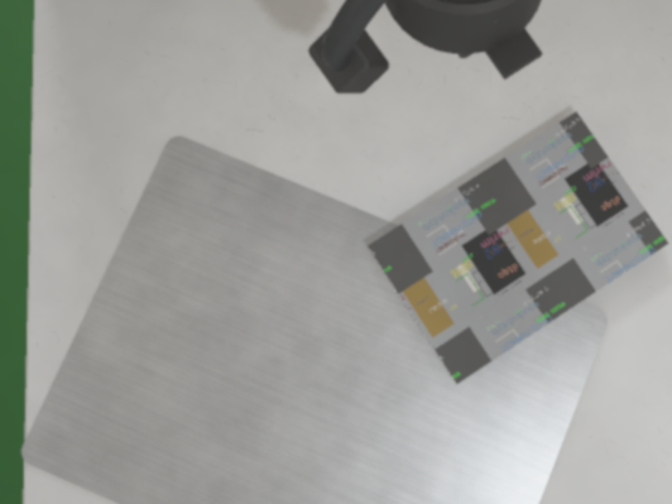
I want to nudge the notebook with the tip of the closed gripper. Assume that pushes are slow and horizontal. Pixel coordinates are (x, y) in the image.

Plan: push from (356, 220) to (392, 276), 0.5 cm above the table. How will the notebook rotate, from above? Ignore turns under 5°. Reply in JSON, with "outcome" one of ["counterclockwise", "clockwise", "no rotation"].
{"outcome": "counterclockwise"}

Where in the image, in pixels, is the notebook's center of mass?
(517, 246)
